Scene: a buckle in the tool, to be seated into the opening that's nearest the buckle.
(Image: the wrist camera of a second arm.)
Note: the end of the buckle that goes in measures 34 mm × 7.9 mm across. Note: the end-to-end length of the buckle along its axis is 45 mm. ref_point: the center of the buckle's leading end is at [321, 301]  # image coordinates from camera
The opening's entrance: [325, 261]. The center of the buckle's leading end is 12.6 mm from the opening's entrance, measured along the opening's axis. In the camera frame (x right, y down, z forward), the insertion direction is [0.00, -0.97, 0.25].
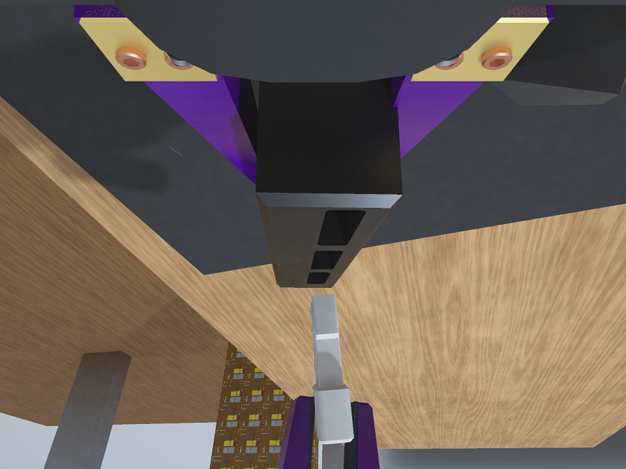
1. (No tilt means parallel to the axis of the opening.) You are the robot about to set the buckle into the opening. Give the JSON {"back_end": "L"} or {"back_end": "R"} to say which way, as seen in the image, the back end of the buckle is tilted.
{"back_end": "R"}
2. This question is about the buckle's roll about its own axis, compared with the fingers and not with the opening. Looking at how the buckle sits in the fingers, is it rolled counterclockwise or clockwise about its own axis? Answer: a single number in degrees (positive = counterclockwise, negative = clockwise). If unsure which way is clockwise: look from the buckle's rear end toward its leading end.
10
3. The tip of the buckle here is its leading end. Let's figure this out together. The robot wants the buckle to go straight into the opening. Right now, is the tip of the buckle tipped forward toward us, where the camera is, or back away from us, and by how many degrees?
Back away from us, 3 degrees.
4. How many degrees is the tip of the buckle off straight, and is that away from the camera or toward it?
3°, away from the camera
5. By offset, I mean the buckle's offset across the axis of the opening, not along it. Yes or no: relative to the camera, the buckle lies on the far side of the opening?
Yes
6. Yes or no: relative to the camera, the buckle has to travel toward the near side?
Yes
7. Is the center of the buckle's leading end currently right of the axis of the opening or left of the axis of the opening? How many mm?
1.4 mm left
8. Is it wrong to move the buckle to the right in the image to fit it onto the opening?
No
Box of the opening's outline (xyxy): [310, 250, 343, 269]
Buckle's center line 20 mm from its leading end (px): [326, 357]
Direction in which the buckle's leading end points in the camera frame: [-0.08, -0.95, 0.30]
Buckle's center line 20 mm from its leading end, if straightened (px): [321, 357]
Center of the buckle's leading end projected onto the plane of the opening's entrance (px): [321, 267]
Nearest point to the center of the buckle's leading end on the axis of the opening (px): [325, 297]
